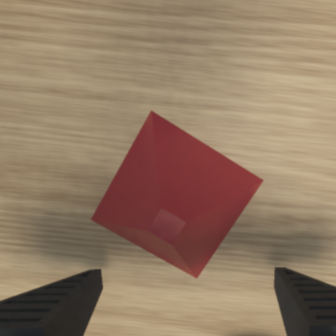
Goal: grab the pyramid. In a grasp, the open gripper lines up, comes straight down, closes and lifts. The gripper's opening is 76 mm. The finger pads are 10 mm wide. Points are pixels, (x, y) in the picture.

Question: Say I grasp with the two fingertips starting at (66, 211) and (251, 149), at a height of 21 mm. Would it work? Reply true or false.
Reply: false
